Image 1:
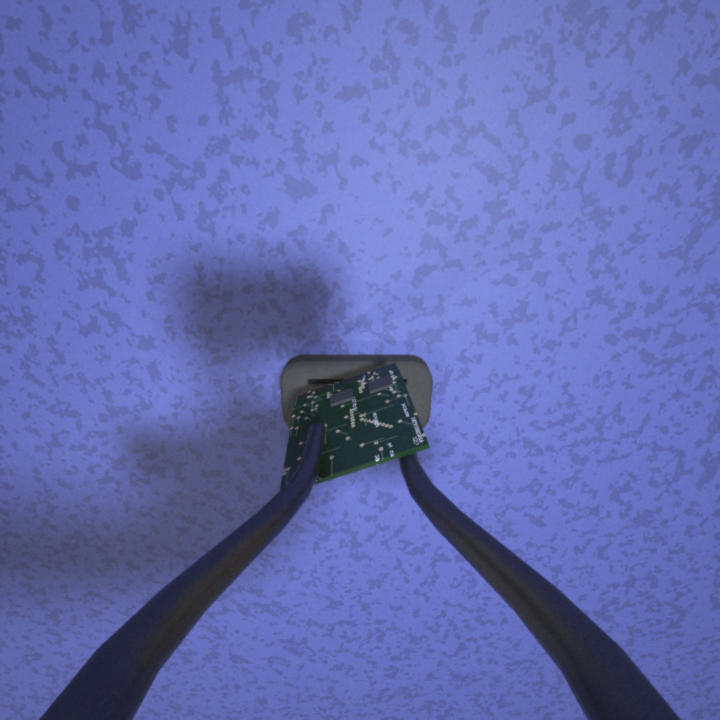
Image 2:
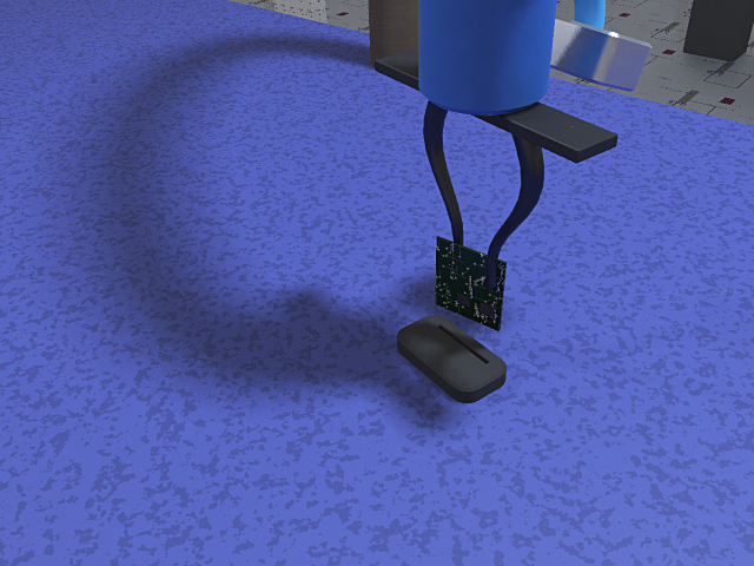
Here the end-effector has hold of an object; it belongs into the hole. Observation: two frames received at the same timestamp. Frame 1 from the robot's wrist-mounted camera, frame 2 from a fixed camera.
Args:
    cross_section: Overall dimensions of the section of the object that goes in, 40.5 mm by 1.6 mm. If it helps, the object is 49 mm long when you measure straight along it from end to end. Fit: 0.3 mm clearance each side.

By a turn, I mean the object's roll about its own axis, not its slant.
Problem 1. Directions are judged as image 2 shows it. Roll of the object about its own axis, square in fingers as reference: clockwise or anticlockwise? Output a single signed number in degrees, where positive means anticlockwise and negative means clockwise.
+19
